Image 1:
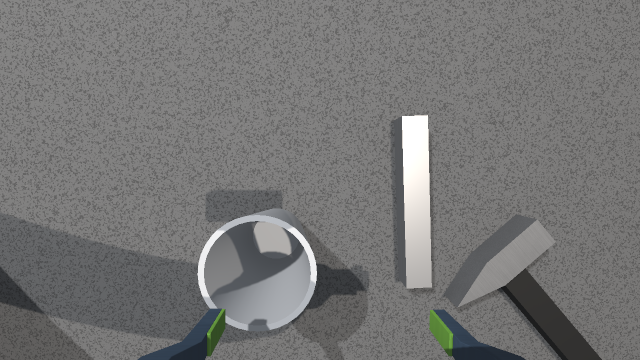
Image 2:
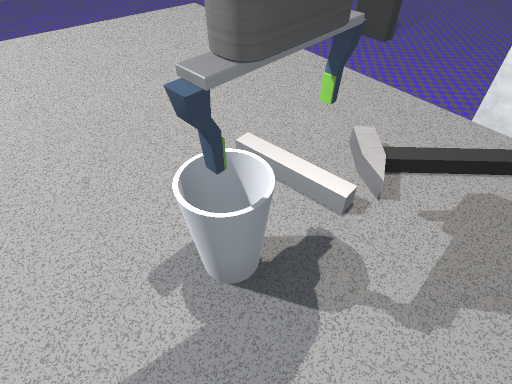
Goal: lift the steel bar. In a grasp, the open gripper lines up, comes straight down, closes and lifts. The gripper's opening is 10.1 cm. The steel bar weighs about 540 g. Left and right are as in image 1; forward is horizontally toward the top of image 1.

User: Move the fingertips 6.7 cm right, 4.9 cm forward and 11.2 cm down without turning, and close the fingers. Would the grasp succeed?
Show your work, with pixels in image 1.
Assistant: Open fingertips: [340, 194] and [454, 196]
Their height above the table: 0.7 cm
Way in: clear.
The fingers overlap it by 1.5 cm from their tips.
Width at the pads: 2.1 cm
Once gripped, the pads press on it head-on.
Weight: about 540 g
Center of mass: [412, 201], 0.4 cm horizontally from the middle of where it's gripped
The pads can hold that.
Answer: Yes.

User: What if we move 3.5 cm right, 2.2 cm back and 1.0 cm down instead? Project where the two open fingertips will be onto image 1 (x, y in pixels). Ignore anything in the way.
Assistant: [298, 348] and [485, 348]

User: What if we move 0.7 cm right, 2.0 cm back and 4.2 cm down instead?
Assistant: [255, 314] and [412, 315]
